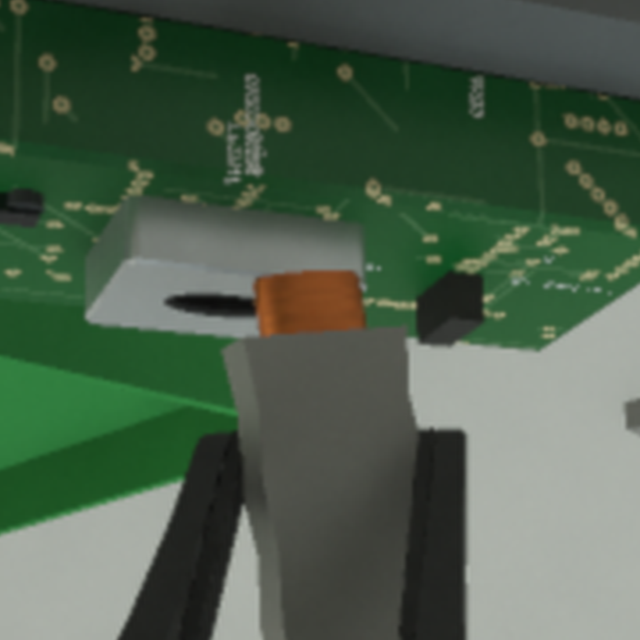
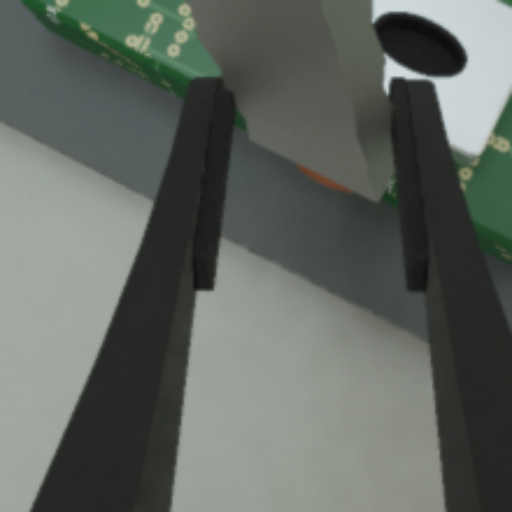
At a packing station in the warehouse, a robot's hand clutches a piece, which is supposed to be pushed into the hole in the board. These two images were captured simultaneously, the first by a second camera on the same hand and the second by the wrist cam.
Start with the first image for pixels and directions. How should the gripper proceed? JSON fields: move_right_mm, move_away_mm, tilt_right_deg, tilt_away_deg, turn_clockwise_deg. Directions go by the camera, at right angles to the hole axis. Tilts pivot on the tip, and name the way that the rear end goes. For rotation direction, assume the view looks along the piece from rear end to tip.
{"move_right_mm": -8.1, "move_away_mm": 17.0, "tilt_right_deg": -7, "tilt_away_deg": -9, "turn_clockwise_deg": -1}
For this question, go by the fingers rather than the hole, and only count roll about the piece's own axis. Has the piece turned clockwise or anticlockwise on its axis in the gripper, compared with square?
Clockwise
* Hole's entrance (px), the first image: (224, 306)
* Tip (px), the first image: (306, 276)
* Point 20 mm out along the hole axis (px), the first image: (226, 492)
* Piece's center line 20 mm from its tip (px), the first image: (335, 483)
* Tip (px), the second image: (331, 165)
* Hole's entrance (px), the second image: (419, 44)
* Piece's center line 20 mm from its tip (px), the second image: (309, 101)
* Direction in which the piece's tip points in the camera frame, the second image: [0.09, 0.39, 0.92]
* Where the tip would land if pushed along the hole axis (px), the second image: (332, 169)
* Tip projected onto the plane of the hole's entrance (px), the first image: (305, 246)
